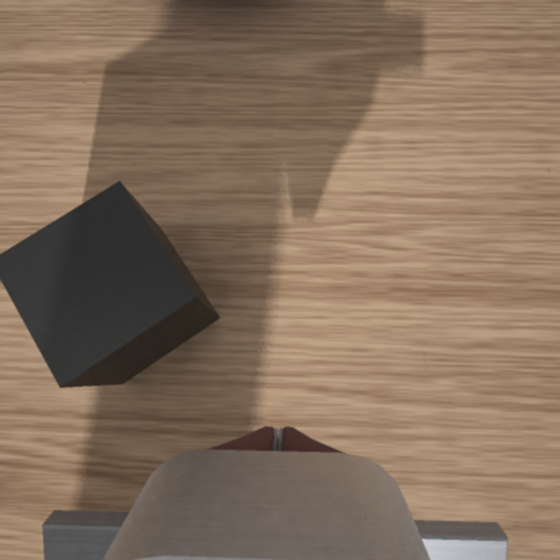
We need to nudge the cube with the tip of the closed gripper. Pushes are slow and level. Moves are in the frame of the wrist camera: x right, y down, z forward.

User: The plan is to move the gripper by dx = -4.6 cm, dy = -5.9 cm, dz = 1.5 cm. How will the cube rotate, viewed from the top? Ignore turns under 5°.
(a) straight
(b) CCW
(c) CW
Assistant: b

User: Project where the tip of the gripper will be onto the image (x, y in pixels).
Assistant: (158, 278)

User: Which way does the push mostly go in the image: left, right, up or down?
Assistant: up

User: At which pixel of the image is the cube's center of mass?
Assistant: (121, 293)
